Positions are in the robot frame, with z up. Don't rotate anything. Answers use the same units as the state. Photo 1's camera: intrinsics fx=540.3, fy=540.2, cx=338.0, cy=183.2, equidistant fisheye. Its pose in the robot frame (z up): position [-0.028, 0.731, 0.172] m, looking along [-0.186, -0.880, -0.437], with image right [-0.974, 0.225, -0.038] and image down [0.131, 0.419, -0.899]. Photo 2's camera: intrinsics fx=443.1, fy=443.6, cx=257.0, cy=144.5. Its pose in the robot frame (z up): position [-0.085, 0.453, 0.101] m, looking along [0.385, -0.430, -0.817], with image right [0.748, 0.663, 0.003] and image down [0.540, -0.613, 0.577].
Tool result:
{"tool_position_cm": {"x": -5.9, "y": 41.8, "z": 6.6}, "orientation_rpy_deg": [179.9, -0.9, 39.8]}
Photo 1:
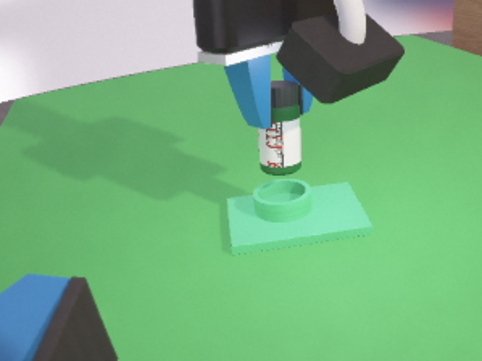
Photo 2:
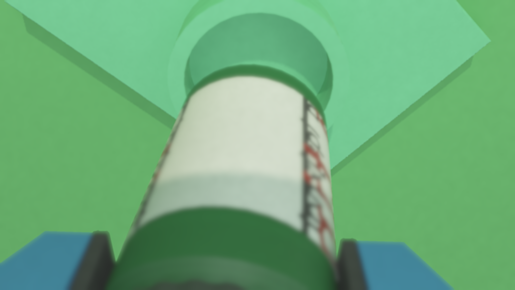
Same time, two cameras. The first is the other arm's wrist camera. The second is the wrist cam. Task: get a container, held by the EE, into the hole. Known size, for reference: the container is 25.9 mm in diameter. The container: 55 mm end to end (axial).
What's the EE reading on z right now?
6.6 cm
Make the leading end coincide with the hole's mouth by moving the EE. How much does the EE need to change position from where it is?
{"x": 0.1, "y": 0.1, "z": -1.5}
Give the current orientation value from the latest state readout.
[179.9, -0.9, 39.8]
